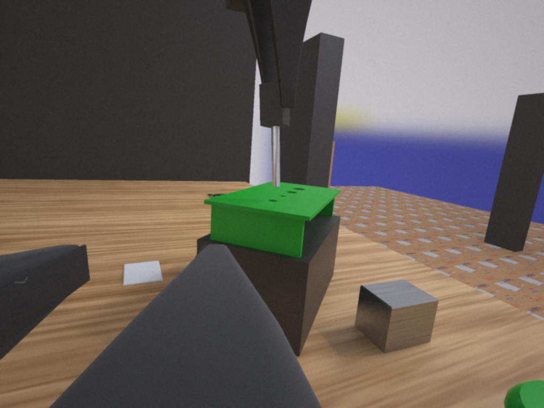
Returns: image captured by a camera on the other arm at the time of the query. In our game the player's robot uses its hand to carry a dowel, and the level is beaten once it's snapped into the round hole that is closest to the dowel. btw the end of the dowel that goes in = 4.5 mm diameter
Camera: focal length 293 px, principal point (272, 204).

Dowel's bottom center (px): (276, 186)
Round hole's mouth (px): (272, 200)
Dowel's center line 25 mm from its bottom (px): (275, 142)
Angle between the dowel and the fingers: 0.0 degrees
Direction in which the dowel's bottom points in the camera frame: [0.02, 0.99, 0.17]
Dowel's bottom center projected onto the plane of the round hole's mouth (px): (275, 201)

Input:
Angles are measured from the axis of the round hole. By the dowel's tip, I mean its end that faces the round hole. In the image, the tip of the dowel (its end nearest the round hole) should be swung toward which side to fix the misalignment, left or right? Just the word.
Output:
left

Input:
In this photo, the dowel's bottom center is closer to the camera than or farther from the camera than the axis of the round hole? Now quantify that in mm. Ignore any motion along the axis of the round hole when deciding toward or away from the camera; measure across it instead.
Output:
Hard to tell from this view: somewhere between 11.0 mm closer and 2.0 mm farther. A closer look or another angle would help.

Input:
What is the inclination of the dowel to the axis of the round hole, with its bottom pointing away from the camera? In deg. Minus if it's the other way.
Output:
-2.3
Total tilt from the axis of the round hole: 5.7 degrees
